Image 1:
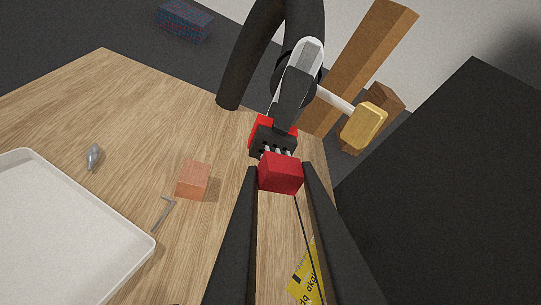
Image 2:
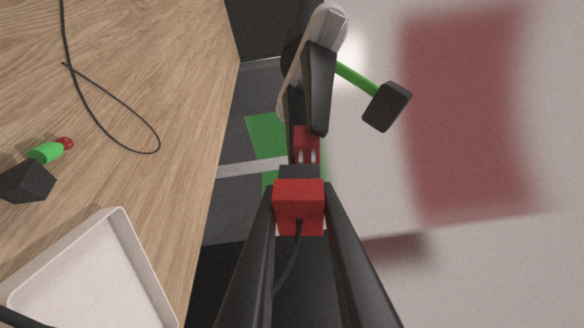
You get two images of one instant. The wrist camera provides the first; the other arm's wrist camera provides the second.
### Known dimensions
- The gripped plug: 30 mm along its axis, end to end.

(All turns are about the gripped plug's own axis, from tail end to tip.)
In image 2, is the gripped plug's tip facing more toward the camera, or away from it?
toward

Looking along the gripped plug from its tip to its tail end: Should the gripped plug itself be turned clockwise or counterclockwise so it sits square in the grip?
clockwise

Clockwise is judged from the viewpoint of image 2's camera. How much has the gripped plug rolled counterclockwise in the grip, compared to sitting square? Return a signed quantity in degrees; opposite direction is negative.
27

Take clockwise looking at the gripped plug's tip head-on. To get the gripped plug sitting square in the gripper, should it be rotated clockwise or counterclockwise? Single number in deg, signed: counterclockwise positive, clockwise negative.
-27

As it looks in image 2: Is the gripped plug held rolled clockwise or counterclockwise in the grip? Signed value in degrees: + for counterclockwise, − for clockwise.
27
